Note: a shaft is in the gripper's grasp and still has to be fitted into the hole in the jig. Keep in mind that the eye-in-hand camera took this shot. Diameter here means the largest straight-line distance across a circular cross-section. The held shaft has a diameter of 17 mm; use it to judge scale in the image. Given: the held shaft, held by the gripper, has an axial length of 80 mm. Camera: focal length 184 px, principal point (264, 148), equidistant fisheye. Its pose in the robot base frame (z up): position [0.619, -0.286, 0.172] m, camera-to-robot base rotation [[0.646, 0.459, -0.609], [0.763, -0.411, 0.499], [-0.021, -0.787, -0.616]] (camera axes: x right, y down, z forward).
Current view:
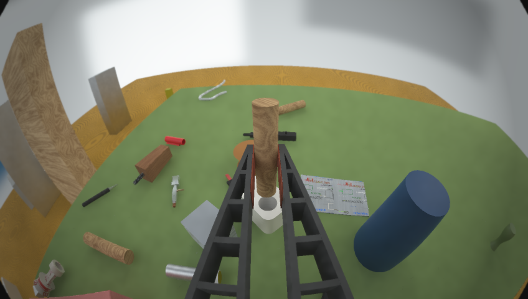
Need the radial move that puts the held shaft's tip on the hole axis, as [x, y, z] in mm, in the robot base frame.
[2.1, -0.6, 0.0]
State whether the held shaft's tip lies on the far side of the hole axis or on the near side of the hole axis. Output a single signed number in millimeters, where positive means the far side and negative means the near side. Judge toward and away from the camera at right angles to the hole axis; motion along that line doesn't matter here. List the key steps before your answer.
Tip at (266, 190), hole at (267, 203)
Gap along the axis ≈ 17.0 mm
Pushed straight in, it lands at (266, 201)
Its miss has a component of 1.7 px to the far side
Scale that way ≈ 0.86 px/mm
Offset = 1.7 / 0.86 = 2.0 mm
Answer: 2.0
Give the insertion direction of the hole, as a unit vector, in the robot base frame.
[0.00, 0.00, -1.00]
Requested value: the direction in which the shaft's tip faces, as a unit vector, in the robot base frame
[0.04, -0.04, -1.00]
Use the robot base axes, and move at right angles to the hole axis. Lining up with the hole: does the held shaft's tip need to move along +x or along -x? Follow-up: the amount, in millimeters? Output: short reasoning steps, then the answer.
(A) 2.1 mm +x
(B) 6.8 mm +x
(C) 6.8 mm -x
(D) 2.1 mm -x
Move right ≈ 0.9 mm, along [0.64, 0.77, 0.00]
Move to the far side ≈ -2.0 mm, along [-0.77, 0.64, 0.00]
x: 0.9 × 0.64 + -2.0 × -0.77 = 2.1 mm
Answer: A
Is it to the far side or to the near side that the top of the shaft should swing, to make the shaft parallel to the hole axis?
near side
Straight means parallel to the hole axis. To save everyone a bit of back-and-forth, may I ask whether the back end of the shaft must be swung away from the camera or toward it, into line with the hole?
Toward
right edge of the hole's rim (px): (277, 202)
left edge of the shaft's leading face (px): (256, 190)
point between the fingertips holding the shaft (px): (266, 153)
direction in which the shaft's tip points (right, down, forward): [0.02, 0.82, 0.57]
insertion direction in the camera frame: [0.02, 0.79, 0.62]
